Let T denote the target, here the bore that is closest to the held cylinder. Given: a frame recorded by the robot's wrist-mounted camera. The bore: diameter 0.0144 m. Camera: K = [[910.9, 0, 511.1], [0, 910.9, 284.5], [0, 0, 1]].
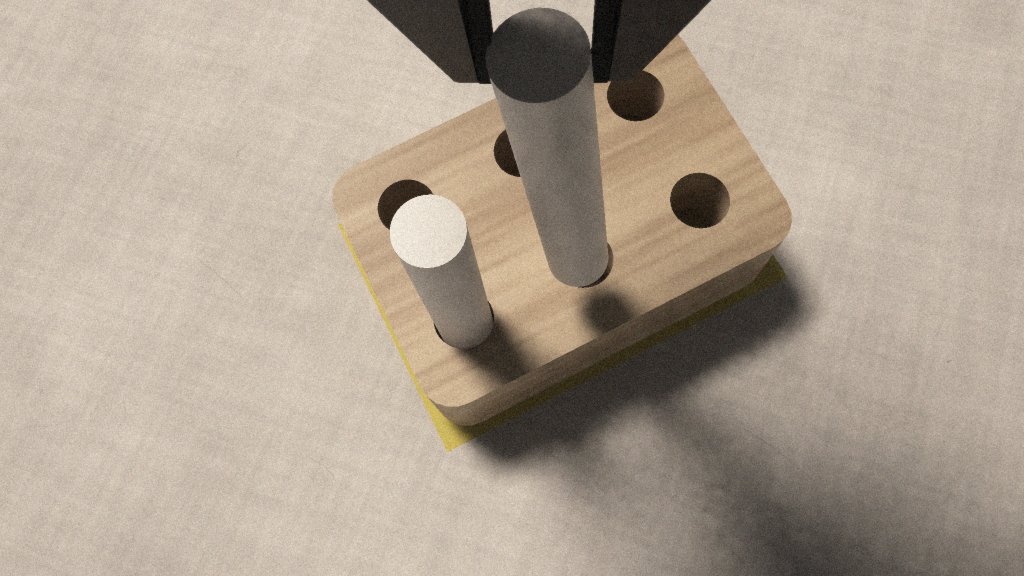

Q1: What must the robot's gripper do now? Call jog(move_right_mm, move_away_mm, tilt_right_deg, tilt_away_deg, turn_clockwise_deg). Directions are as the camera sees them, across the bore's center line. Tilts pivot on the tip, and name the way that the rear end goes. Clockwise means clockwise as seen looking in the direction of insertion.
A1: jog(1.3, 6.0, 4, 1, 0)
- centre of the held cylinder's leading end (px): (577,257)
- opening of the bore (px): (583,258)
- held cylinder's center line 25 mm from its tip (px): (570,219)
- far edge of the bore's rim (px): (585,230)
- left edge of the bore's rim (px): (553,256)
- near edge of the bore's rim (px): (580,287)
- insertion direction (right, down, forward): [0.05, 0.27, 0.96]
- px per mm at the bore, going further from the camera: 4.0
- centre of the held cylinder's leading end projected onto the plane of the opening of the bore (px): (575,282)
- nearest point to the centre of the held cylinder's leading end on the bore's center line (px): (585,231)
